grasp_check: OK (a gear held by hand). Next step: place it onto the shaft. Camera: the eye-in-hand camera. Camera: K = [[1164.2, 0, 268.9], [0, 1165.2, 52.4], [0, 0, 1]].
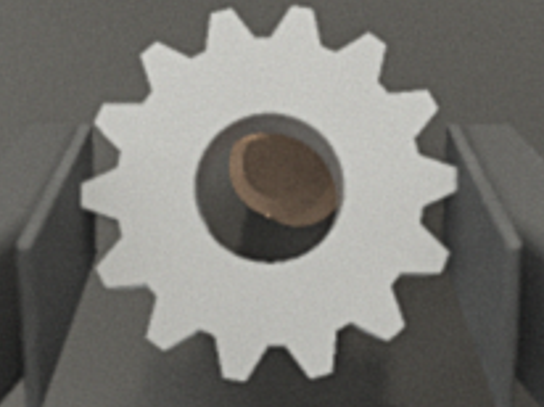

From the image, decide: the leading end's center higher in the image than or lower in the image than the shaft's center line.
lower
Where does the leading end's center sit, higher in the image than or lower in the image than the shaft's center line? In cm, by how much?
lower, 0.51 cm
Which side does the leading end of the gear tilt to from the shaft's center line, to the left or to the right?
left
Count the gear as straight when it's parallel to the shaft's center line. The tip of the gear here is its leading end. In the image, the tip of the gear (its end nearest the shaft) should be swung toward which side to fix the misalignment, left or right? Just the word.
right
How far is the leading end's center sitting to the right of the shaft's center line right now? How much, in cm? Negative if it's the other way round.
-0.01
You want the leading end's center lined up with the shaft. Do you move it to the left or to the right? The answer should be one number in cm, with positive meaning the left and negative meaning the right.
-0.01
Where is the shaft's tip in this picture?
(278, 162)
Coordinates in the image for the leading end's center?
(269, 200)
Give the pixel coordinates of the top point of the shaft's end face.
(278, 126)
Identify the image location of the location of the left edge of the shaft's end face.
(242, 163)
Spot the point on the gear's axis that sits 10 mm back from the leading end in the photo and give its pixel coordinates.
(269, 191)
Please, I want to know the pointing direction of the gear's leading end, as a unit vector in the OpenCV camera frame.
[0.00, 0.22, 0.98]
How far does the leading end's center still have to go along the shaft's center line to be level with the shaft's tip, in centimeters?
Hard to tell when looking along the axis: probably 0.00 to 1.50 cm. A look from the side would settle it.
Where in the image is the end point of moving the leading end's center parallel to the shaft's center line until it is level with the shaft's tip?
(277, 204)
